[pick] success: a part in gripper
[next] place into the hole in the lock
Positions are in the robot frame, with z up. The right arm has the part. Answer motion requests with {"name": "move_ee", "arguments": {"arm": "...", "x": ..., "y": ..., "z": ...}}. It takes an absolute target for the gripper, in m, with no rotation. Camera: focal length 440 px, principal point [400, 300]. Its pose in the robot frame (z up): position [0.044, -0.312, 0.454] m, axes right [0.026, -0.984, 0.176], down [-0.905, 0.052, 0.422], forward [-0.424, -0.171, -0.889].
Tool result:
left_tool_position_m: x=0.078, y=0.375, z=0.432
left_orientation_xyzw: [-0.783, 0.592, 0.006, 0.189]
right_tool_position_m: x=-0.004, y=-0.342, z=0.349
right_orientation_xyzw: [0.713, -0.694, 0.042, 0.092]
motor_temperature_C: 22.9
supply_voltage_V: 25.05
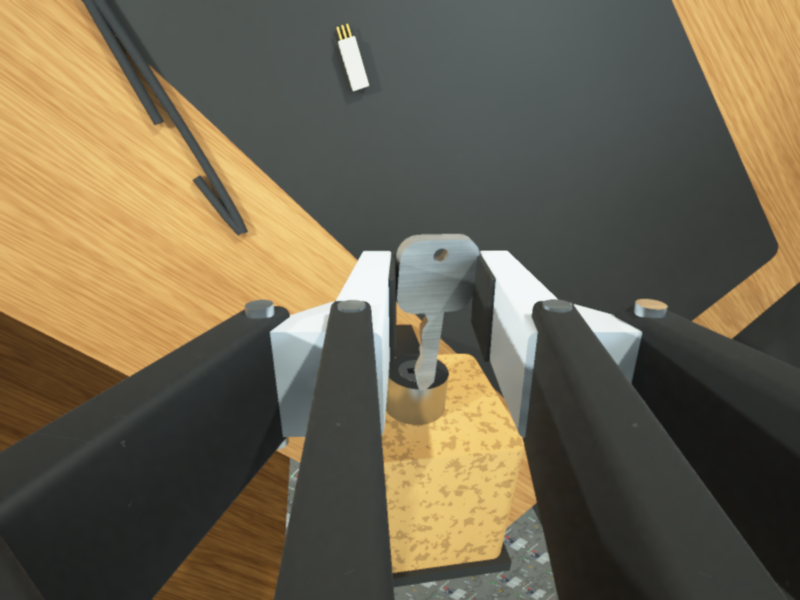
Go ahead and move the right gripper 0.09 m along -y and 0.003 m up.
{"name": "move_ee", "arguments": {"arm": "right", "x": -0.004, "y": -0.432, "z": 0.352}}

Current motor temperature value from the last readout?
22.9 C
